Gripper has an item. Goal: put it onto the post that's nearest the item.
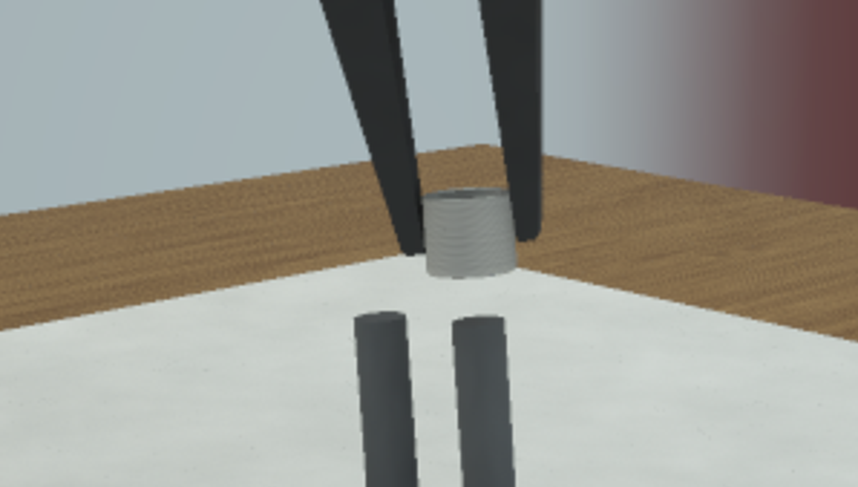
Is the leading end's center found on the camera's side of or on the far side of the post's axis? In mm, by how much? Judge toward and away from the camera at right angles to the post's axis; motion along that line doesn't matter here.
Unclear from this view: probably between 15 mm to the camera's side and 3 mm to the far side. A closer look or another angle would help.
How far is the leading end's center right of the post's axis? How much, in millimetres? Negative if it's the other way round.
-1
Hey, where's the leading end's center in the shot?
(472, 270)
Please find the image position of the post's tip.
(478, 321)
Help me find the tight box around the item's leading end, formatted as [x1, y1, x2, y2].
[427, 262, 516, 279]
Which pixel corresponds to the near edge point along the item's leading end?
(472, 278)
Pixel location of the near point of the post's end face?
(478, 326)
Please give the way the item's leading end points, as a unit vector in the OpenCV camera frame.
[0.04, 0.98, 0.18]
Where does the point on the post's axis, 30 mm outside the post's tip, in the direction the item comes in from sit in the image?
(471, 215)
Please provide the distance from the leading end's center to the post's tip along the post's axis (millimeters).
15 mm
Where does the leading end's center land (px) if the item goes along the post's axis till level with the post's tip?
(475, 321)
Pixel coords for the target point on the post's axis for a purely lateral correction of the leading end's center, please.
(474, 270)
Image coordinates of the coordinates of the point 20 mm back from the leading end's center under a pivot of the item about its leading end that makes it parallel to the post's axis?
(467, 199)
